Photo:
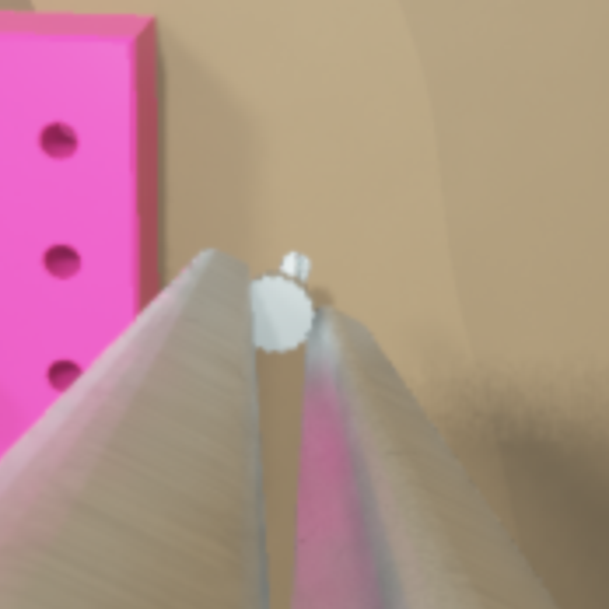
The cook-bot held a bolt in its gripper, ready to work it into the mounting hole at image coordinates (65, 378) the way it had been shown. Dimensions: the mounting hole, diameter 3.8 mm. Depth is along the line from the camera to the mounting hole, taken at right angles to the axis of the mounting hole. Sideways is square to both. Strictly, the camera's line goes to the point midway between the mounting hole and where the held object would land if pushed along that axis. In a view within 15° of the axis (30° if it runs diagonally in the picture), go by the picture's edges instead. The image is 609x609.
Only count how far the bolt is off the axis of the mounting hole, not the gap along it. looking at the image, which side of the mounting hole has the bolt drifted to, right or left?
right
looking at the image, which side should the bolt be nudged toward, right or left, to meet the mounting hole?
left
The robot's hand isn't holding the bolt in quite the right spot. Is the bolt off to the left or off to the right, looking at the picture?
It's off to the right.
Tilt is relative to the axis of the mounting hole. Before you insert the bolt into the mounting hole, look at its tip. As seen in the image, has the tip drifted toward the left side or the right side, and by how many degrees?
The right side, 4.8 degrees
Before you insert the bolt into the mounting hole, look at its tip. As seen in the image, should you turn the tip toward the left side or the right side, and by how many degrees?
The left side, 4.8 degrees
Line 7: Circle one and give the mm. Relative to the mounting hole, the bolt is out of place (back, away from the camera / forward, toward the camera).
Forward, toward the camera, 21.2 mm
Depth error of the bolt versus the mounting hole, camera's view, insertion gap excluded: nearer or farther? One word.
nearer
